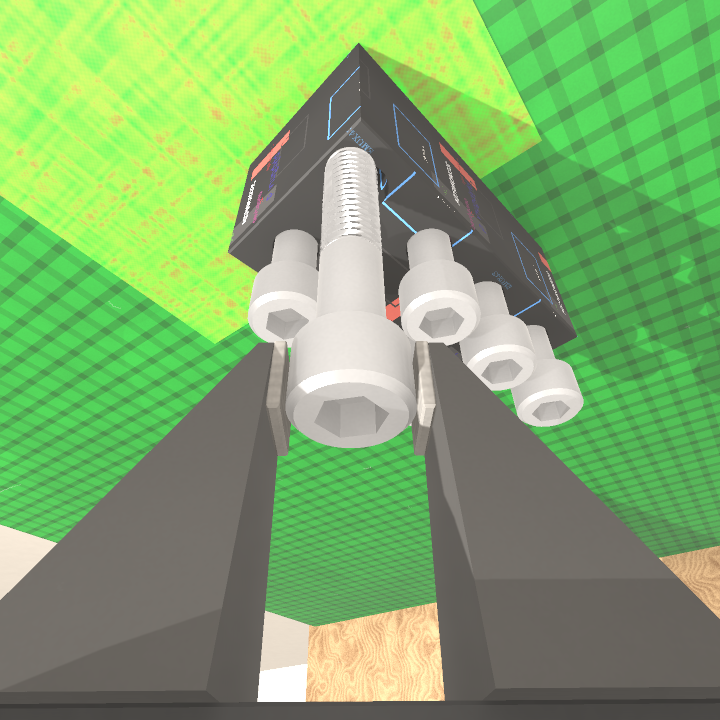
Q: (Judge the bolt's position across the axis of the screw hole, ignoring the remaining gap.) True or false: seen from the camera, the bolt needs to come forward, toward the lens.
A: False
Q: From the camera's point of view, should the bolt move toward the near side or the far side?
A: Toward the far side.
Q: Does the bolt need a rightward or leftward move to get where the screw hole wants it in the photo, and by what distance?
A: Rightward, 4 mm
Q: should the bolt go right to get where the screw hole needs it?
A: yes
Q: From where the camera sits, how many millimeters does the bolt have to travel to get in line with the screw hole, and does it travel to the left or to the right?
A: 4 mm, to the right
